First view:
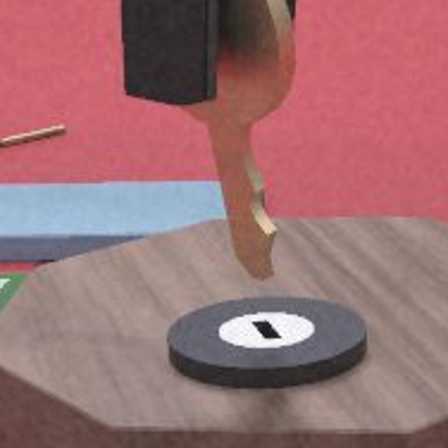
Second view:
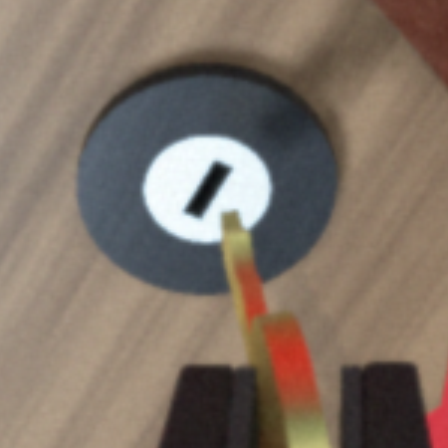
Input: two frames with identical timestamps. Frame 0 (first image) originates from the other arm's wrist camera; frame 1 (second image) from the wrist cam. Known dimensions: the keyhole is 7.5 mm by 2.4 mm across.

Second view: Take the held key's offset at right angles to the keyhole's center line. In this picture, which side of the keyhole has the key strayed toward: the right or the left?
It has strayed toward the right.

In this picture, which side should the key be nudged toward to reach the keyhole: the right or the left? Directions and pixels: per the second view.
It should be nudged toward the left.

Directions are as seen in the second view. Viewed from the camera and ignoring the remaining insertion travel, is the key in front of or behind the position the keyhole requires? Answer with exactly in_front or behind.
in_front

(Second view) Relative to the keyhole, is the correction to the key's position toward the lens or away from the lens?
Away from the lens

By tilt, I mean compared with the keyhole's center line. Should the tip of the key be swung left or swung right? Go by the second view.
It should be swung right.

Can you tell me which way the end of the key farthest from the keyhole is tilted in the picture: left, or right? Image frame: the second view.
Right

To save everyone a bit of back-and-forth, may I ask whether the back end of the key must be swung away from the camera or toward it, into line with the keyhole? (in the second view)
Toward

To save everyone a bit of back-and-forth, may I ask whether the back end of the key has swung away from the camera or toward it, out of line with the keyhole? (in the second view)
Away

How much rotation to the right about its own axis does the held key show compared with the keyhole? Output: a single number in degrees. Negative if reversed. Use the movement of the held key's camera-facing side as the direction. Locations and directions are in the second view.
-31

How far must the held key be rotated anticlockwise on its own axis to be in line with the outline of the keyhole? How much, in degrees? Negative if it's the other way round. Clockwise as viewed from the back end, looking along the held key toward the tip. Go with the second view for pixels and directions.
-31
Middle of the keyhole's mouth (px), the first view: (266, 330)
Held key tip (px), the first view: (263, 276)
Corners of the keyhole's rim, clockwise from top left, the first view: (250, 322), (266, 320), (282, 338), (265, 340)
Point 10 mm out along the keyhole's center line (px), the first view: (263, 261)
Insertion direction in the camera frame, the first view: [0.06, 0.95, 0.31]
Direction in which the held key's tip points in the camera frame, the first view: [0.21, 0.91, 0.35]
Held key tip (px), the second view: (229, 218)
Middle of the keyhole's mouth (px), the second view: (207, 189)
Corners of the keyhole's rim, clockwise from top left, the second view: (214, 158), (234, 167), (201, 220), (181, 212)
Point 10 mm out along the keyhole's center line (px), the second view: (207, 244)
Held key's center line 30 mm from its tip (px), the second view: (283, 432)
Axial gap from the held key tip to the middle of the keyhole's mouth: 0.89 cm
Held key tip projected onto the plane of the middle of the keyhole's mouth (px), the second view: (229, 171)
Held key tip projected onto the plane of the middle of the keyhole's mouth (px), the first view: (266, 338)
